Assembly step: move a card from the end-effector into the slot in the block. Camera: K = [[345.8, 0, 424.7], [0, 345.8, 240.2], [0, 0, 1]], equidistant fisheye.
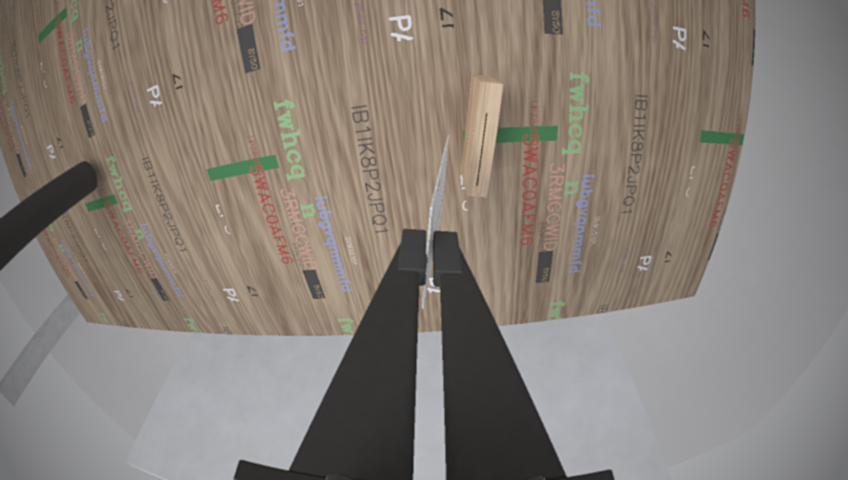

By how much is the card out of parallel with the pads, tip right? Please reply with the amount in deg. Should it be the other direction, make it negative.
7

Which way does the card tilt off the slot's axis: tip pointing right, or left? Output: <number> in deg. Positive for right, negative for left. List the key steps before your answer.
Tip at [444, 176]
50 mm back along its center line: [435, 218]
If it were straight, that would be at [448, 214]
The difference has a component of 13.5 px left
At about 2.02 px/mm, that's 13.5 / 2.02 = 6.7 mm
Its back end leans asin(6.7 / 50) = 8° that way, so its tip points right
So: 8

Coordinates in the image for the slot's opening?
[481, 150]

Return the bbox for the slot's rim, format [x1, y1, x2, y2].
[476, 114, 487, 184]

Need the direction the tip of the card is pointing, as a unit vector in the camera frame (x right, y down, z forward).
[0.13, -0.58, 0.81]

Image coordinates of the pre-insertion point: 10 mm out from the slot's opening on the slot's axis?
[484, 155]

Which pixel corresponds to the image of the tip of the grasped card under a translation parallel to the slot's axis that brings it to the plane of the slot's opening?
[442, 160]
